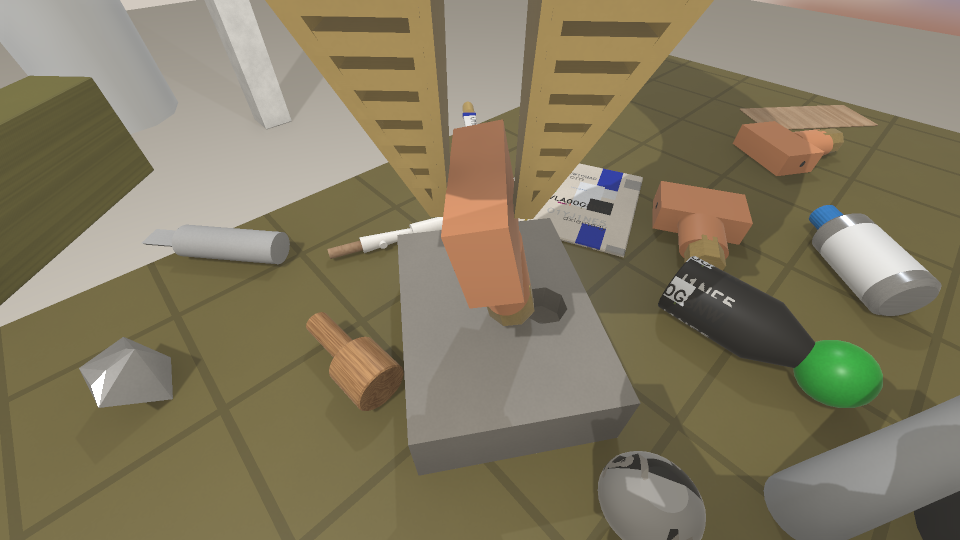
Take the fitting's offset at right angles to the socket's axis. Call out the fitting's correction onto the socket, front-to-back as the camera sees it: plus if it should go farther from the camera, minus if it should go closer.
+6.0 mm
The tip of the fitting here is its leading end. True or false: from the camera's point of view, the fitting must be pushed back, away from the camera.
True
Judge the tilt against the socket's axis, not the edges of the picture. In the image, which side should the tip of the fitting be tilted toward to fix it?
Left
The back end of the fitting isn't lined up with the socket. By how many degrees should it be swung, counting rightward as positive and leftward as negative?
+12°
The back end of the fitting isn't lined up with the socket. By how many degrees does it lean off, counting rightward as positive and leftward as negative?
-12°
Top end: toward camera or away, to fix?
away
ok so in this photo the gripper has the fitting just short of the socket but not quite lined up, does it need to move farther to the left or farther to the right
farther to the right
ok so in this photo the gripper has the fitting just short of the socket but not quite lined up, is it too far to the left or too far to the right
too far to the left
